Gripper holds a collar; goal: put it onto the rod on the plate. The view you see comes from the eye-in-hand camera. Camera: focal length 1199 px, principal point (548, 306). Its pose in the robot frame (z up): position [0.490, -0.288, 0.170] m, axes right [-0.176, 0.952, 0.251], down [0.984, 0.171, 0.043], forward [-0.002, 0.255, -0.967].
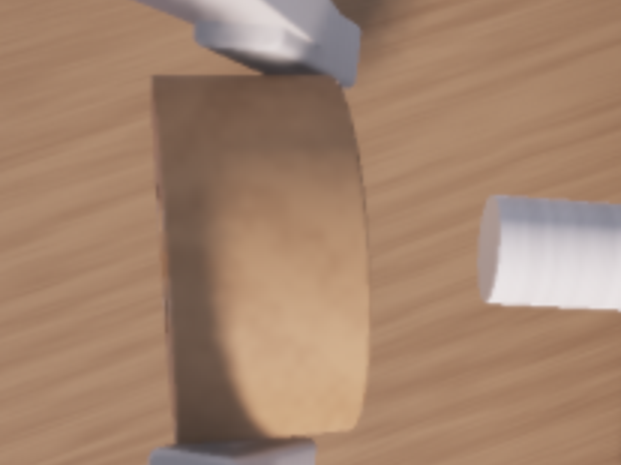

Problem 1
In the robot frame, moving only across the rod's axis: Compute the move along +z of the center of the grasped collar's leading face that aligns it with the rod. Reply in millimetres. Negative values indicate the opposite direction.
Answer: 0
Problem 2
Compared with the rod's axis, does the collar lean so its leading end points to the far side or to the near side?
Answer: far side
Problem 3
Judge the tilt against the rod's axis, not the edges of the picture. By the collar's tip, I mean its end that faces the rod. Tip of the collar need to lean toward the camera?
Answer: Yes
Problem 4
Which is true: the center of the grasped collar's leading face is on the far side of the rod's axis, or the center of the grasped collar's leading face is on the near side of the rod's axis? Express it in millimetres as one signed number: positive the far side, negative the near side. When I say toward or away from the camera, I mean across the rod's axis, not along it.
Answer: 0
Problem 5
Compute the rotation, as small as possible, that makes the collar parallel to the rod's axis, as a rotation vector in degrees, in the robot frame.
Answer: [4, 1, -6]
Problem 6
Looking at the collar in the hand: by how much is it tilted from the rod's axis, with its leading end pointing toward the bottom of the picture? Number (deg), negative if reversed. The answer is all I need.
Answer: -6
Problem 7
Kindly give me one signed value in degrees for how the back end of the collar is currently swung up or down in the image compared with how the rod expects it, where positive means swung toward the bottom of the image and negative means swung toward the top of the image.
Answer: +6°
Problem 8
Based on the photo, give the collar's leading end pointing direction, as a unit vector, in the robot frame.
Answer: [-0.23, 0.97, -0.08]
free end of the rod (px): (488, 248)
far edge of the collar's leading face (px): (313, 252)
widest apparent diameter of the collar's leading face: 355 px
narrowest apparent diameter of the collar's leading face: 57 px
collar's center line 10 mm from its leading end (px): (239, 258)
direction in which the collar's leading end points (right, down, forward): [0.94, -0.06, 0.32]
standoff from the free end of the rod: 16 mm
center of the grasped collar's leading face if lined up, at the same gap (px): (338, 239)
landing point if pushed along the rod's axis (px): (488, 262)
